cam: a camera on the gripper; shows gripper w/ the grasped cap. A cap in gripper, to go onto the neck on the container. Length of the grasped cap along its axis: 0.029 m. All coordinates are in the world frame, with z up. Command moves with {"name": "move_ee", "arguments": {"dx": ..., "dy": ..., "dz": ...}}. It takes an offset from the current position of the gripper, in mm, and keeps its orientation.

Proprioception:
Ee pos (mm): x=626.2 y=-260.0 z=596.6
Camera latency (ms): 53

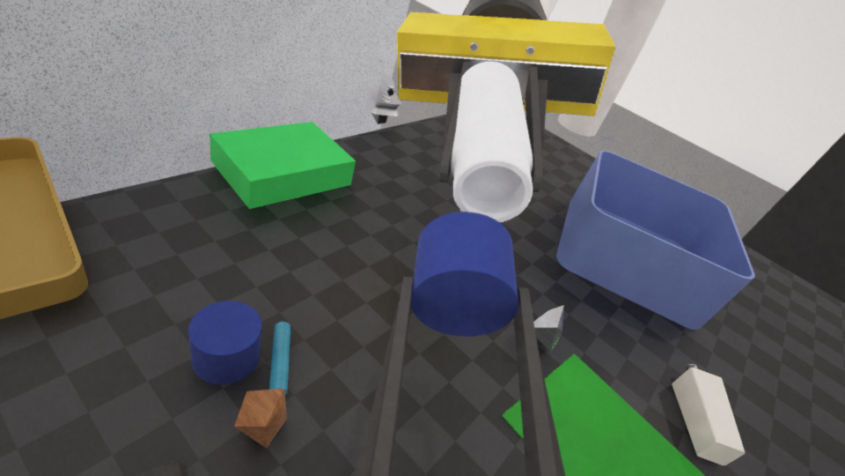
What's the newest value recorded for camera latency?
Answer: 53 ms
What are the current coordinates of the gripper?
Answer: x=626.2 y=-260.0 z=596.6
